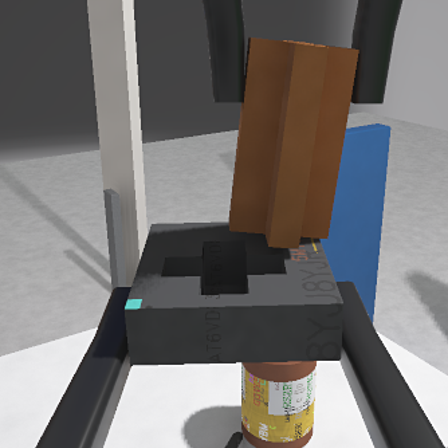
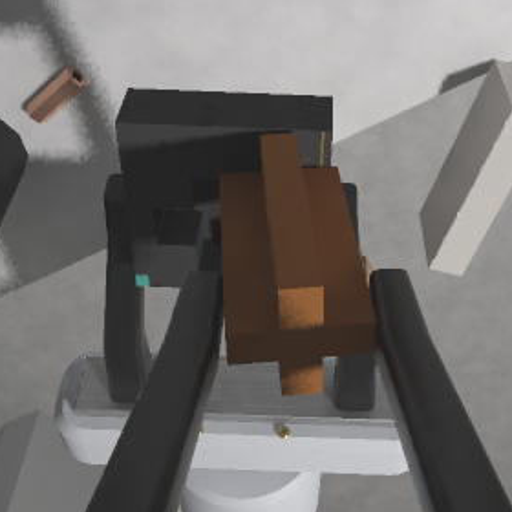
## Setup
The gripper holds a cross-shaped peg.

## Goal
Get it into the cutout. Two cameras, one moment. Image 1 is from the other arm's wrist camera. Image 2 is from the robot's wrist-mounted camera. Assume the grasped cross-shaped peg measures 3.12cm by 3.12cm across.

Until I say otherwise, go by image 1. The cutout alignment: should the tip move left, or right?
Left
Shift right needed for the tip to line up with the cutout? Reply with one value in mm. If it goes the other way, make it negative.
-16
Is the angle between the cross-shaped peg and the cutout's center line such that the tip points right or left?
Left
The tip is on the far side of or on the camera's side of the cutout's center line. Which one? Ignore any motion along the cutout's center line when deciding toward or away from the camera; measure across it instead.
Far side
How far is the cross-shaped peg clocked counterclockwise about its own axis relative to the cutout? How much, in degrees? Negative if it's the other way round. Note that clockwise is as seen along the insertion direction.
2.1
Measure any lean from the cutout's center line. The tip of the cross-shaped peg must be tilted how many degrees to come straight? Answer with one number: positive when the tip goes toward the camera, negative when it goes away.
-3.1°
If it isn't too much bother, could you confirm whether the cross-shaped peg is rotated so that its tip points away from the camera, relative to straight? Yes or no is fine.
No
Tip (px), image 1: (277, 230)
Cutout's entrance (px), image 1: (224, 265)
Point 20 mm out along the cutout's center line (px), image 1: (222, 200)
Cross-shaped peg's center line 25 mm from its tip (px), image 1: (287, 154)
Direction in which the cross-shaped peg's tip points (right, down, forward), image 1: [-0.11, 0.94, 0.31]
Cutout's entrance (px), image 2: (218, 229)
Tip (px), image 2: (279, 184)
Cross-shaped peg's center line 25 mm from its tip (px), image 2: (287, 243)
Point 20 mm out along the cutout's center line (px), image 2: (209, 279)
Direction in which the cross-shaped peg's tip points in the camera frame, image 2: [-0.11, -0.57, 0.81]
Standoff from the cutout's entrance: 3 mm
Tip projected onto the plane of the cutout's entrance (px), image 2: (279, 177)
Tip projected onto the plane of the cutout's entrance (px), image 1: (277, 238)
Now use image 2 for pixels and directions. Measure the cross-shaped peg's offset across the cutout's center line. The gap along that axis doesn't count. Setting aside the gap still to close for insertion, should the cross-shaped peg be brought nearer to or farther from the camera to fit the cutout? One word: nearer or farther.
farther
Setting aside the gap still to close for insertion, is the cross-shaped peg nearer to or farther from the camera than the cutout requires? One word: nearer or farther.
nearer
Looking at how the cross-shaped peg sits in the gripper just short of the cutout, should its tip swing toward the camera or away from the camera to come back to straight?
Its tip should swing 3.6° toward the camera.
